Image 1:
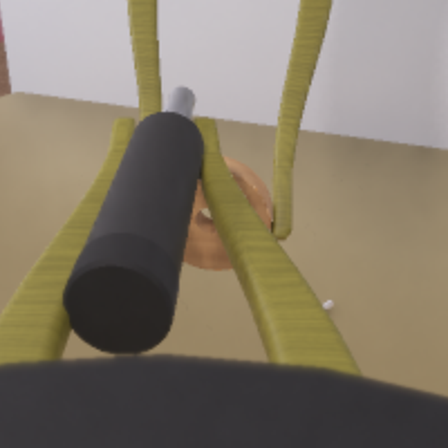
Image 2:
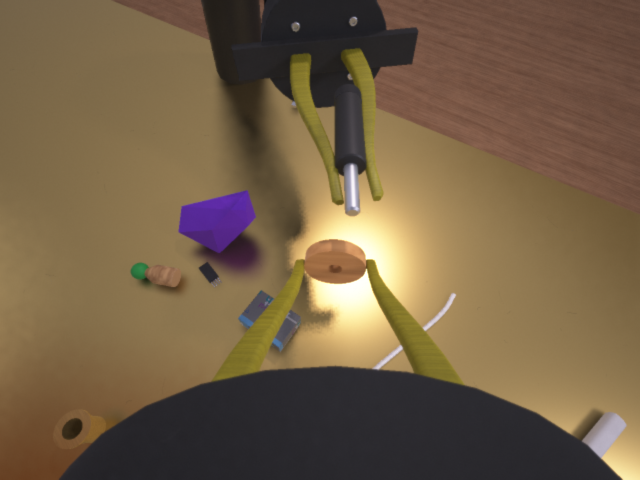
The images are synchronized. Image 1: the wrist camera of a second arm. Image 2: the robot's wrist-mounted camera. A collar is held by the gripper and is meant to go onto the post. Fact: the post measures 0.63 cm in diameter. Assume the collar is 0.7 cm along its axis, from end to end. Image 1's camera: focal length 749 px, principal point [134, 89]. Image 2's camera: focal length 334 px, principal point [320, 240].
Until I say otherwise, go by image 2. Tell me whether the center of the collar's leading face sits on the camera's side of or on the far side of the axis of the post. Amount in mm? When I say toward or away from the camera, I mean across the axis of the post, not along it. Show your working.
Image 2: leading end at [335, 256], post at [352, 213]
Image 1: leading end at [210, 220], post at [182, 98]
Let g be the gap along the axis, d the offset away from image 2's camera, and s the offset to the right in image 2
s ≈ -7.8 mm
In image 2 it looks 20.3 mm out along the axis: 0.78 g + 0.62 d + 0.02 s = 20.3
In image 1 it looks -26.2 mm out along the axis: 0.36 g - 0.91 d - 0.22 s = -26.2
Solving: g = 1.4 mm, d = 31.2 mm
=> 31.2 mm to the far side
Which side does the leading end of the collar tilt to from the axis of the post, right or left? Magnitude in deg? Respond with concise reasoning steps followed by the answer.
Leading end at [335, 256]
10 mm back along its center line: [334, 274]
If it were straight, that would be at [335, 275]
The difference has a component of 1.3 px left
At about 2.18 px/mm, that's 1.3 / 2.18 = 0.6 mm
Its back end leans asin(0.6 / 10) = 3° that way, so its leading end points right
=> 3 deg right
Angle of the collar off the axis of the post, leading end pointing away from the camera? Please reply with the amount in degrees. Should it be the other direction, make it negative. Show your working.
If it were straight, the collar would be seen about 59° from end-on
It's seen about 56° from end-on
Its back end leans 59 - 56 = 3° towards the camera, so its leading end points away from the camera
=> 3
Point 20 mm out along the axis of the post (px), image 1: [190, 71]
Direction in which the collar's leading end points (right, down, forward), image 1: [-0.22, 0.37, -0.90]
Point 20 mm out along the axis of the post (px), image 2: [354, 256]
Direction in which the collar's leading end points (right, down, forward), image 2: [0.08, -0.80, 0.60]
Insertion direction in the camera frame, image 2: [0.02, -0.83, 0.56]
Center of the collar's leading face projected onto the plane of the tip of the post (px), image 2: [335, 254]
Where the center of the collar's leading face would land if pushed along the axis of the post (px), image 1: [209, 223]
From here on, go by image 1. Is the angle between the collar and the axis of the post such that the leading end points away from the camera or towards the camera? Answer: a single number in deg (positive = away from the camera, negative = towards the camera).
3
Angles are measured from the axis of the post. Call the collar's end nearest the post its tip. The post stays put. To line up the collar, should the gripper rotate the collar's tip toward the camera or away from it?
Rotate the tip 3° toward the camera.
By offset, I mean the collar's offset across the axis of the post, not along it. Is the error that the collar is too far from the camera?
Yes
